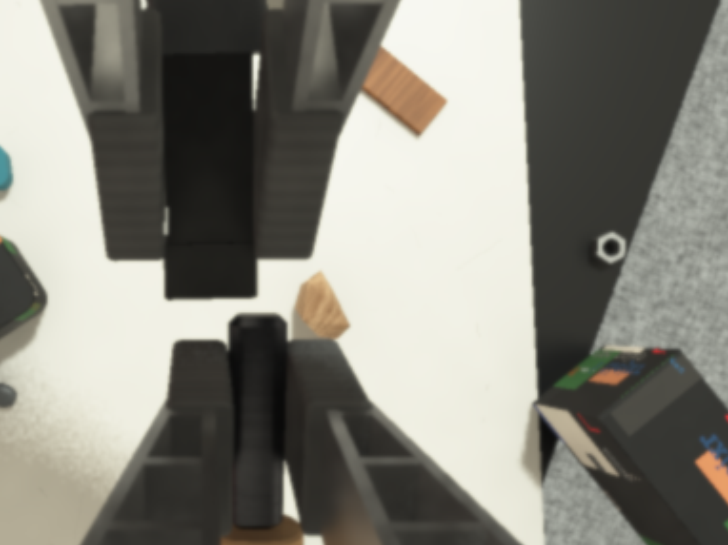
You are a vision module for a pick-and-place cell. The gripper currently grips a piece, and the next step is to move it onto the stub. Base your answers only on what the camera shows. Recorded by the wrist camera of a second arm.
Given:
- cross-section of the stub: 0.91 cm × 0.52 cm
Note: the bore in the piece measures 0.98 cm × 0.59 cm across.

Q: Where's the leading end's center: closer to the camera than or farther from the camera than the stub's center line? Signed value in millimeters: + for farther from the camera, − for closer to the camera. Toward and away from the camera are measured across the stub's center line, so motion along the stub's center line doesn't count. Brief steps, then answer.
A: Leading end at [210, 292], stub at [257, 314]
Gap along the axis ≈ 2.8 mm
Pushed straight on, it lands at [210, 311]
Its miss has a component of 3.1 px farther from the camera
Scale that way ≈ 1.4 px/mm
Offset = 3.1 / 1.4 = 2.2 mm
Answer: 2.2
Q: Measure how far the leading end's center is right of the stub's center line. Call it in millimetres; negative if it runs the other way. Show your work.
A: Leading end at [210, 292], stub at [257, 314]
Gap along the axis ≈ 2.8 mm
Pushed straight on, it lands at [210, 311]
Its miss has a component of 47.8 px left
Scale that way ≈ 6.66 px/mm
Offset = 47.8 / 6.66 = 7.2 mm
Answer: -7.2
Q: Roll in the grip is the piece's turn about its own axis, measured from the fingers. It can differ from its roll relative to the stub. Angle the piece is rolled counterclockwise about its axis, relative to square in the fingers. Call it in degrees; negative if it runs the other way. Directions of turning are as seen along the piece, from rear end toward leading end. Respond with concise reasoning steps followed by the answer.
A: Across its leading end, its midline runs from [164, 293] to [255, 291]
Square in the fingers, that would run from [164, 293] to [255, 291]
So it's rolled about 0°
Answer: 0
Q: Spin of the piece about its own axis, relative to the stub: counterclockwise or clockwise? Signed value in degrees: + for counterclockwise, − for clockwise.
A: 1
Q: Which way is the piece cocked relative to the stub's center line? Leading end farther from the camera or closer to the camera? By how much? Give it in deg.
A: Farther, 2 degrees
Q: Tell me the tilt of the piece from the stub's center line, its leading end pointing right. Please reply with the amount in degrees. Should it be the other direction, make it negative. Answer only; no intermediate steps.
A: 1
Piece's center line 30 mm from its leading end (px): [207, 84]
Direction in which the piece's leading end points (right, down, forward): [0.02, 0.96, 0.28]
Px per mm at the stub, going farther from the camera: 1.4
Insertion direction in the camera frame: [0.01, 0.97, 0.25]
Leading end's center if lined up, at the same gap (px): [258, 295]
